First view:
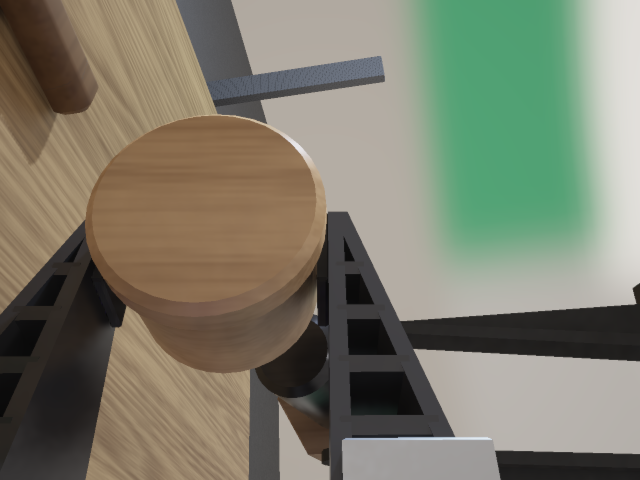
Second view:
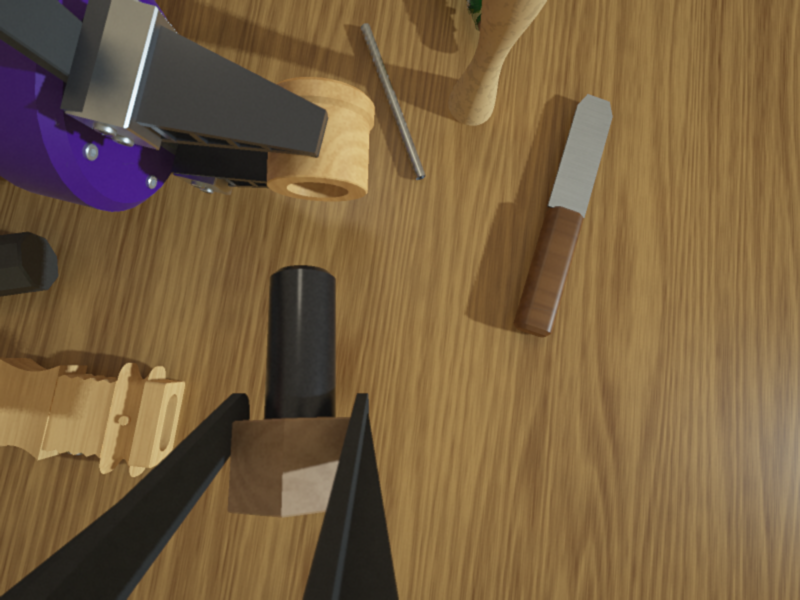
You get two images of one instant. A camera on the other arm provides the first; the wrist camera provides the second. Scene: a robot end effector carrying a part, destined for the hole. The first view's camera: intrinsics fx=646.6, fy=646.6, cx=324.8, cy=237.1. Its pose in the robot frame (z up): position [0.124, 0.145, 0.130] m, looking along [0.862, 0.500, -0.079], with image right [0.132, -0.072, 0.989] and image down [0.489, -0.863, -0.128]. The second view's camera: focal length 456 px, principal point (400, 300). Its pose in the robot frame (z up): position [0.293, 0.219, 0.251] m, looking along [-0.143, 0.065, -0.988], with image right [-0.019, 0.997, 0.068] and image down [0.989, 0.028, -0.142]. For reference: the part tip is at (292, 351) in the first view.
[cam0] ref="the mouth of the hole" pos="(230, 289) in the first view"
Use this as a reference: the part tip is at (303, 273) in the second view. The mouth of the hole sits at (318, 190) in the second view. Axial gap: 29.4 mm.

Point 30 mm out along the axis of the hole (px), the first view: (247, 345)
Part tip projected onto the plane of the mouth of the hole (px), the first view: (286, 296)
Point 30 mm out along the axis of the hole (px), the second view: (315, 277)

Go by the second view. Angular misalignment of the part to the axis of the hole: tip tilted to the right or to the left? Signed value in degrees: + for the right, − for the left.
-1

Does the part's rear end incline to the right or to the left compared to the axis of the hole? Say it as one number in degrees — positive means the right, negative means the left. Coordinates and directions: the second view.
1
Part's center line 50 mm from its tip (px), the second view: (299, 437)

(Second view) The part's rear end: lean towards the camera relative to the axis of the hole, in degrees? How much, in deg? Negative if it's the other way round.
15
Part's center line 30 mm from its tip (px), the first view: (325, 381)
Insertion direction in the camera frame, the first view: [0.00, -0.51, -0.86]
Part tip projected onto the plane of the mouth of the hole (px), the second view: (306, 181)

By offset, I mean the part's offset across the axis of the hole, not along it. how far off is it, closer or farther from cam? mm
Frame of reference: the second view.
closer, 10 mm

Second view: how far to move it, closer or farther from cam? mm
farther, 10 mm

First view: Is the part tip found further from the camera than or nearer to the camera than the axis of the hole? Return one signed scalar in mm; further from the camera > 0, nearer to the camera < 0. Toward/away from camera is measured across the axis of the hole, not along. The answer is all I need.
-4

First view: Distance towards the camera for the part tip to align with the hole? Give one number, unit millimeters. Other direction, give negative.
-4
